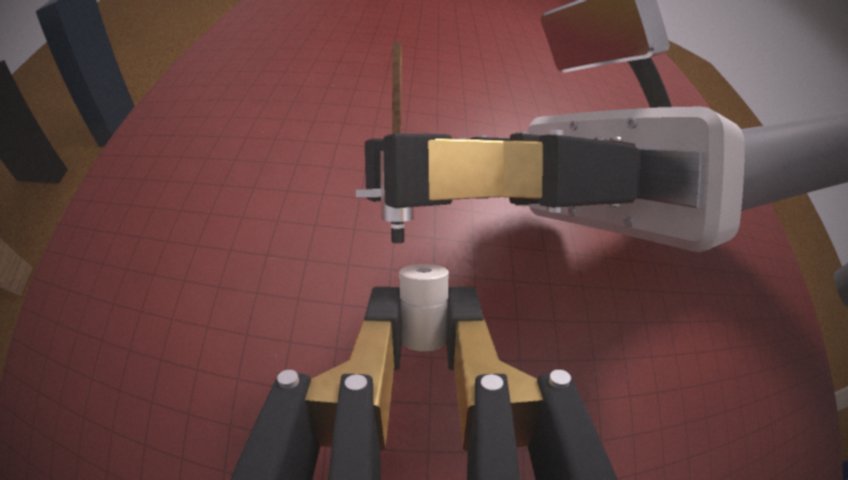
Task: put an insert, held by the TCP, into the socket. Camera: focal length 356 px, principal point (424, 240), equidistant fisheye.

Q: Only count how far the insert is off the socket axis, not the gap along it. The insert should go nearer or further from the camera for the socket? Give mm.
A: Nearer, 7.2 mm.
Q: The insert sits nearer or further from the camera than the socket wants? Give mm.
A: Further, 7.2 mm.
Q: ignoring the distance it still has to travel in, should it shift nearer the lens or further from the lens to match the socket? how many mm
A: nearer the lens, 7.2 mm
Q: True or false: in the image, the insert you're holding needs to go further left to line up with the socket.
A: False
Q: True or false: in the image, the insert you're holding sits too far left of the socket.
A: True
